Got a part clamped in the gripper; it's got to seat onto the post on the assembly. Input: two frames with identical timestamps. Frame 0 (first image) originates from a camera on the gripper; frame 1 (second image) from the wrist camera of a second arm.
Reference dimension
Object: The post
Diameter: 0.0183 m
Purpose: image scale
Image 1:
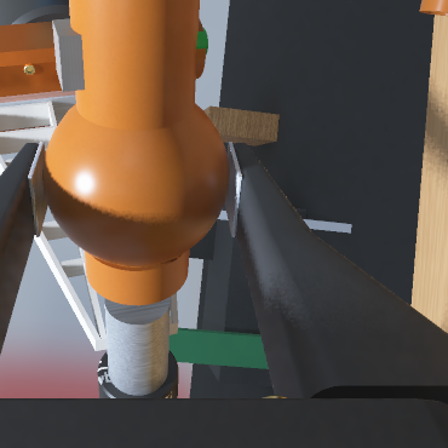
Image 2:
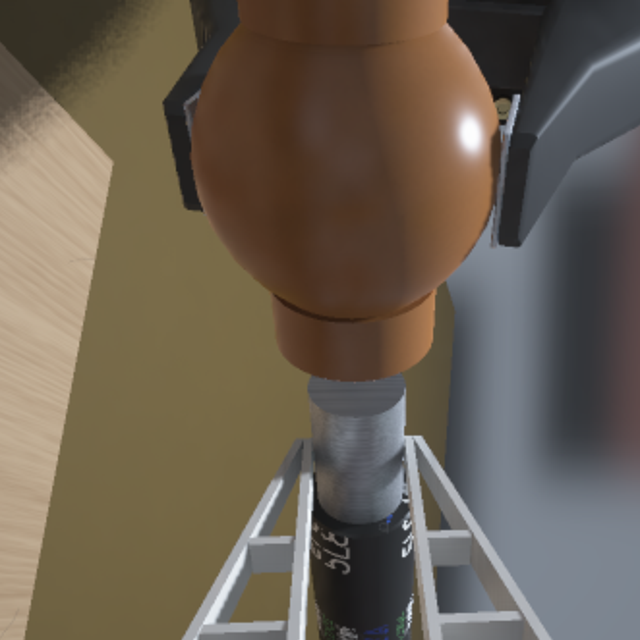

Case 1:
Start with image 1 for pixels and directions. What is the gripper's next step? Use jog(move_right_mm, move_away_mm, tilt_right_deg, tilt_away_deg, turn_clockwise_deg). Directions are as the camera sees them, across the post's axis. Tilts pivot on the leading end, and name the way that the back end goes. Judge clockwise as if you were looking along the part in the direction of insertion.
jog(0.0, 0.0, 0, 0, 0)
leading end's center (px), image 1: (137, 268)
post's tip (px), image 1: (137, 299)
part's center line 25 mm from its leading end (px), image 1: (136, 190)
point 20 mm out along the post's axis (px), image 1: (136, 243)
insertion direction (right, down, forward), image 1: [0.00, 0.86, 0.51]
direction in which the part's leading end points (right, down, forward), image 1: [0.00, 0.86, 0.51]
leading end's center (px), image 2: (355, 334)
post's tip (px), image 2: (356, 385)
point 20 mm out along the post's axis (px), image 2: (353, 291)
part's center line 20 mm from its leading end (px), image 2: (351, 227)
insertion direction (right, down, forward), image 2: [-0.02, 0.71, 0.71]
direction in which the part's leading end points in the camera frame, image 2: [-0.02, 0.71, 0.71]
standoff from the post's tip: 11 mm
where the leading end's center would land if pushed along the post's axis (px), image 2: (356, 385)
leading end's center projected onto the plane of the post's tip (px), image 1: (137, 299)
